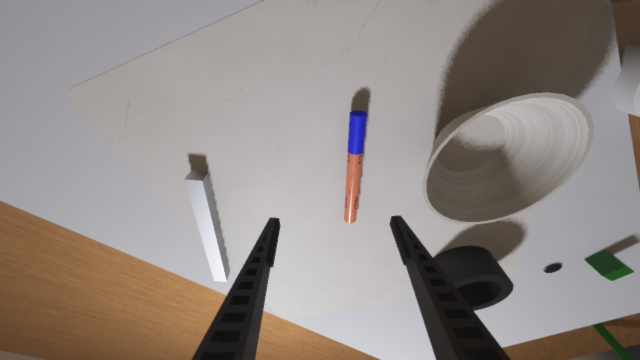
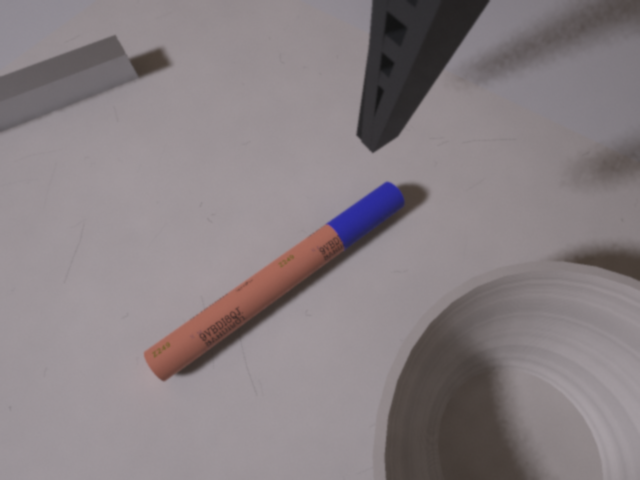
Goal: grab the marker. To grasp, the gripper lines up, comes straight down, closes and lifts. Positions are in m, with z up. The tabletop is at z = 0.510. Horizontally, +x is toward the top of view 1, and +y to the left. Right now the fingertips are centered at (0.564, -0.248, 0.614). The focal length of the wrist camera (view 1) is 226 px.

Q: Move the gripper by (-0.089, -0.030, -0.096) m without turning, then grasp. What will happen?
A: It's held firmly, and lifts cleanly.

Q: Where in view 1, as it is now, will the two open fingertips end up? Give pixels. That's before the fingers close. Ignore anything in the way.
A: (320, 215) and (381, 214)
